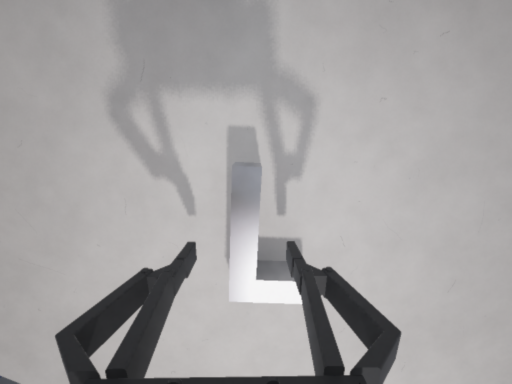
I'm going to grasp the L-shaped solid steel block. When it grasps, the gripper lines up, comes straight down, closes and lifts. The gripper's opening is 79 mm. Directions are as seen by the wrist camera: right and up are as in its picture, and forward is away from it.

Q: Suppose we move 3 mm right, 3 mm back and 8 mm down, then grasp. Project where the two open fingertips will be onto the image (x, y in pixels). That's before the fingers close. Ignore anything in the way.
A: [199, 260] and [290, 260]

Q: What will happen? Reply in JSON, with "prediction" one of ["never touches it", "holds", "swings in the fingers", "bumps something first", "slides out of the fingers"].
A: {"prediction": "never touches it"}

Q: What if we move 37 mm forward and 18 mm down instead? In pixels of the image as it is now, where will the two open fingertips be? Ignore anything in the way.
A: [207, 257] and [280, 257]

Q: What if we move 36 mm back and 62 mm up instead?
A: [180, 176] and [293, 177]

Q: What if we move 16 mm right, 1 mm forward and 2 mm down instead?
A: [214, 252] and [303, 252]
